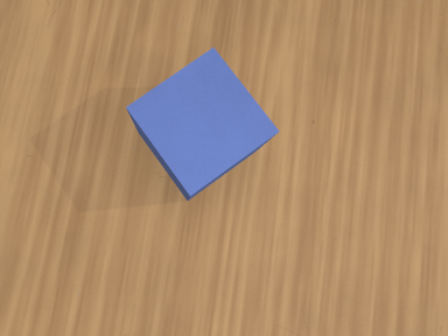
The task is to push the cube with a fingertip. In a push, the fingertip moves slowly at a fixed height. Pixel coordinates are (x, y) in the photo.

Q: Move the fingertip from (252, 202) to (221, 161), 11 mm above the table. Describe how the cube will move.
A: It slides along with almost no turn.
